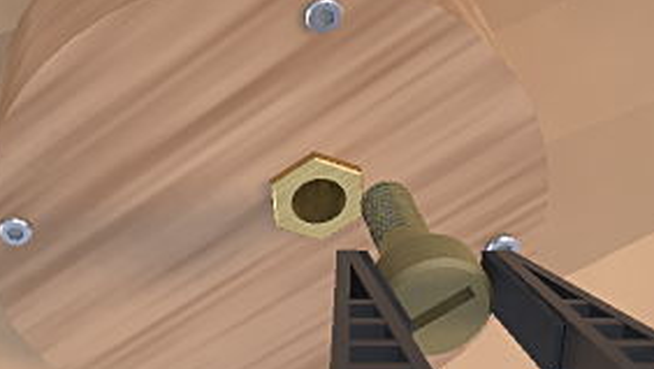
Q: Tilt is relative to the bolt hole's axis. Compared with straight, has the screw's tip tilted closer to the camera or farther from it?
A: Farther from the camera.
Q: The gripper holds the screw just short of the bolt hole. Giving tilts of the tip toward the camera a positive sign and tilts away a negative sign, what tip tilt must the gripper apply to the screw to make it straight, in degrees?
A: +6°
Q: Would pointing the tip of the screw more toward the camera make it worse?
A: No
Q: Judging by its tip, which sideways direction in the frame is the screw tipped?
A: Left
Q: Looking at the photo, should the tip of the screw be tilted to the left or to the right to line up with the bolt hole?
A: To the right.
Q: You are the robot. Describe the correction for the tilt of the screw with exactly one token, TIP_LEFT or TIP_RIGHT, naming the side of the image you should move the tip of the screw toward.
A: TIP_RIGHT
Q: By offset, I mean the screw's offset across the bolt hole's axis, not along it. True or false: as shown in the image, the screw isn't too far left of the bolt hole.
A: True
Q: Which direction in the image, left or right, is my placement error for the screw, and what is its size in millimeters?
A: Right, 12.2 mm
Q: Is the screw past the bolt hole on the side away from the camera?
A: No
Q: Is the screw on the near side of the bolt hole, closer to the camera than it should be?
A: Yes
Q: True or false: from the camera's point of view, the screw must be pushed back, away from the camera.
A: True
